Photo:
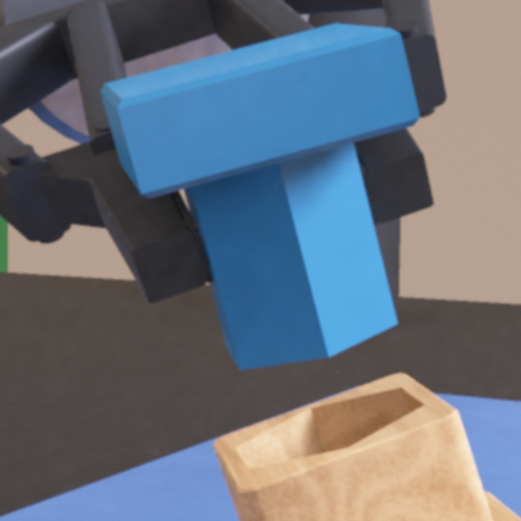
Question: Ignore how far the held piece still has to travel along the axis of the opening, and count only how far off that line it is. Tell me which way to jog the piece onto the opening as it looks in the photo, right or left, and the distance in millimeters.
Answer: Left, 2 millimeters
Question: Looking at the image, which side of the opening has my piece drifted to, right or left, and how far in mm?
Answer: Right, 2 mm
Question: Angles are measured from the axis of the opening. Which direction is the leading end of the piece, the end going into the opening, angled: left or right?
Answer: left
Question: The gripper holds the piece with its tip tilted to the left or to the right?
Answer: The tip is tilted to the left.
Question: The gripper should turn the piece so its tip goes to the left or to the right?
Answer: So the tip goes to the right.
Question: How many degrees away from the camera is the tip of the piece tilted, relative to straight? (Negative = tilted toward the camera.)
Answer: 4°
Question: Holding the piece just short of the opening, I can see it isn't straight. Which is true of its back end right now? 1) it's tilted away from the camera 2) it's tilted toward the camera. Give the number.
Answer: 2
